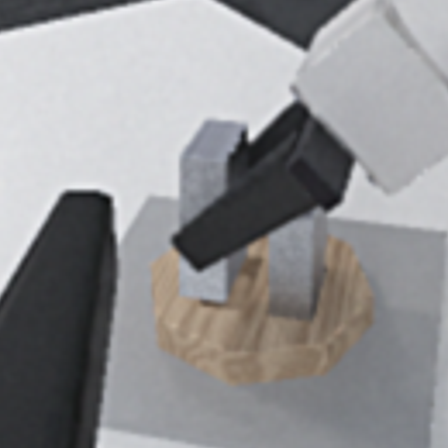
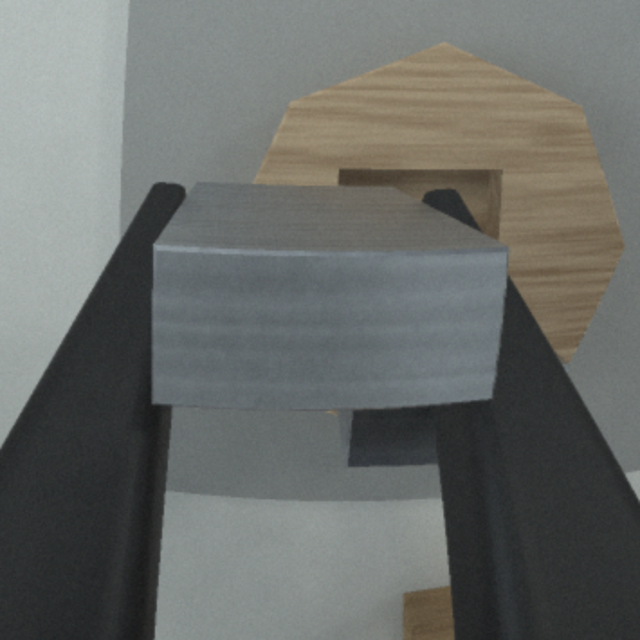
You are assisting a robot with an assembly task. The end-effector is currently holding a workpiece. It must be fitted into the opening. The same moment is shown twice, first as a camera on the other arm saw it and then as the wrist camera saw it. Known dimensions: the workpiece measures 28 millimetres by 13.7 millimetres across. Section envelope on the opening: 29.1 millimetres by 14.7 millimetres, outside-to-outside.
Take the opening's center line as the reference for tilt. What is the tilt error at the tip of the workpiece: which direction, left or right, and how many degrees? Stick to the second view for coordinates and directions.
Left, 4°

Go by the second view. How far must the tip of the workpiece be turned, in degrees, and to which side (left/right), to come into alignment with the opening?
4 degrees, right
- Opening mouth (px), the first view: (232, 280)
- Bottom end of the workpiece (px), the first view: (215, 274)
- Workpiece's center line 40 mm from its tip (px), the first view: (214, 151)
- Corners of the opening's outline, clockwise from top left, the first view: (222, 252), (264, 257), (244, 311), (198, 305)
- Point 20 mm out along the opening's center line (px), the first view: (231, 227)
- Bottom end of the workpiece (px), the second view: (293, 231)
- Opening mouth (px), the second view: (420, 211)
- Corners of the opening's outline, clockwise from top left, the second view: (338, 168), (502, 169), (497, 251), (334, 252)
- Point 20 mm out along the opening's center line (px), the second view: (447, 233)
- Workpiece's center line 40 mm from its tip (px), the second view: (327, 319)
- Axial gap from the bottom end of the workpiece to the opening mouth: 17.6 mm
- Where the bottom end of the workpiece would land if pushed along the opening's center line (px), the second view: (293, 212)
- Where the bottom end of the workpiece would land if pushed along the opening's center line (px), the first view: (216, 323)

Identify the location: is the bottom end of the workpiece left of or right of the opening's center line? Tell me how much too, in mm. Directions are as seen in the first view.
Left, 5.4 mm

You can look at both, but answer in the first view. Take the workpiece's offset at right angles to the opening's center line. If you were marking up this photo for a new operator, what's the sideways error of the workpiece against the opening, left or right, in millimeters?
Left, 5.4 mm
